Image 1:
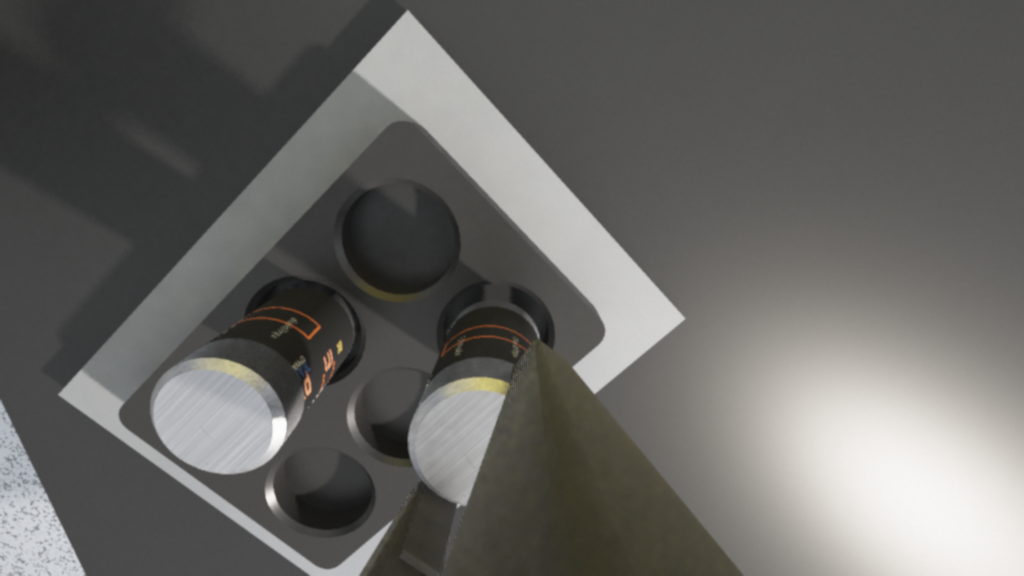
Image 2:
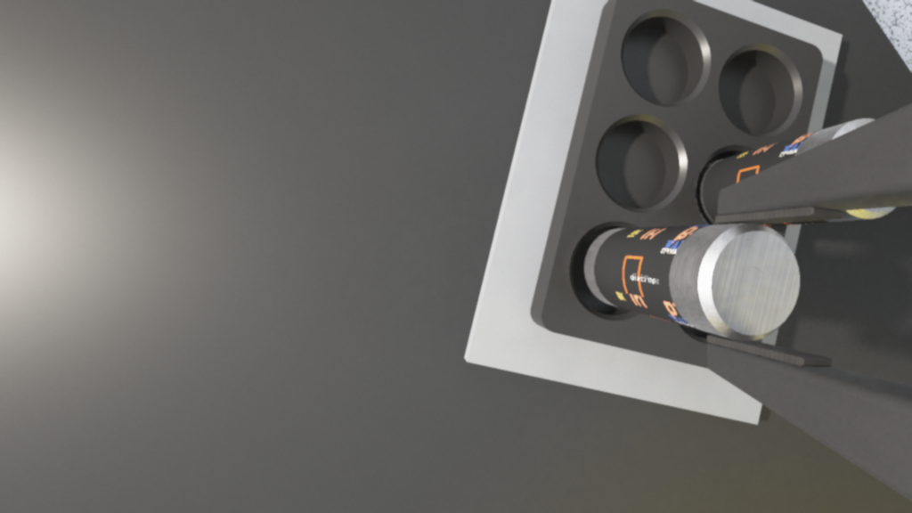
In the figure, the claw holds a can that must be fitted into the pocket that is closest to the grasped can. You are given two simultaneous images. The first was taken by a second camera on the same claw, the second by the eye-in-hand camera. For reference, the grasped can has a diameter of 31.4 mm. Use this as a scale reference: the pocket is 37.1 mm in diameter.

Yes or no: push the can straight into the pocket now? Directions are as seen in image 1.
No. Swing the can's rear end 3 degrees further from the camera, pivoting on its leading end. Then slide it straight in.
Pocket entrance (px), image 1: (495, 336)
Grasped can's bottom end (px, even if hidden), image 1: (494, 342)
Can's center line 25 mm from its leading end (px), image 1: (490, 371)
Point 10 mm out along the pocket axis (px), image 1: (495, 348)
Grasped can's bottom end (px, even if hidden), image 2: (617, 266)
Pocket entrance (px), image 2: (616, 270)
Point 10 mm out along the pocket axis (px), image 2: (629, 271)
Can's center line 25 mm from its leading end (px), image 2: (655, 271)
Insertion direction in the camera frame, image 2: [-0.15, 0.00, 0.99]
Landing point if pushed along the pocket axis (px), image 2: (616, 266)
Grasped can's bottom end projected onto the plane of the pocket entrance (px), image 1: (494, 341)
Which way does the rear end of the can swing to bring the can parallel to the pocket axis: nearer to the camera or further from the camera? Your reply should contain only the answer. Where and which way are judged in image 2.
Nearer
